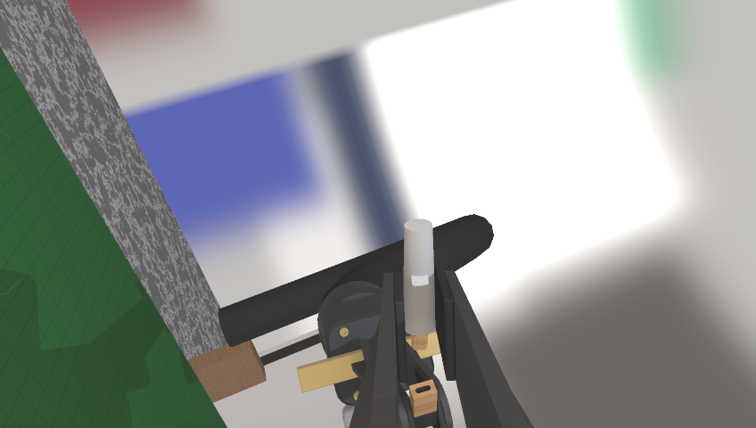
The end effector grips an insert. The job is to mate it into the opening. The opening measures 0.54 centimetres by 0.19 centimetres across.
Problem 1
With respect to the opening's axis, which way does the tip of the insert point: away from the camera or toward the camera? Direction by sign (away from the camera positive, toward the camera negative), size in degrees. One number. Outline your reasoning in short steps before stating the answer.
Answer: Tip at [419, 348]
50 mm back along its center line: [418, 228]
If it were straight, that would be at [418, 228]
The difference has a component of 0.0 px away from the camera
At about 2.73 px/mm, that's 0.0 / 2.73 = 0.0 mm
Its rear end leans asin(0.0 / 50) = 0° that way
Answer: 0

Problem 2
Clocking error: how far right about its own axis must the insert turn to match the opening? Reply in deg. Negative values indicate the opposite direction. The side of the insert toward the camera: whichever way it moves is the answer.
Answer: 15

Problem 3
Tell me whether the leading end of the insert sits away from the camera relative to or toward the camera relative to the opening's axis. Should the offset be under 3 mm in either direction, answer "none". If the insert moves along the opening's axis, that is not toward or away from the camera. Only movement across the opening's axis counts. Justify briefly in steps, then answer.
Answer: Tip at [419, 348], opening at [423, 389]
Gap along the axis ≈ 23.3 mm
Pushed straight in, it lands at [419, 388]
Its miss has a component of 0.8 px away from the camera
Scale that way ≈ 2.71 px/mm
Offset = 0.8 / 2.71 = 0.3 mm
Answer: none
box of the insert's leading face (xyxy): [413, 346, 425, 350]
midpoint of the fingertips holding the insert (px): [418, 295]
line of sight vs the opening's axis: 30°
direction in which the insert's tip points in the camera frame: [0.06, 0.77, 0.64]
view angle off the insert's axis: 34°
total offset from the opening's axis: 1.1 mm
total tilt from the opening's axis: 0°
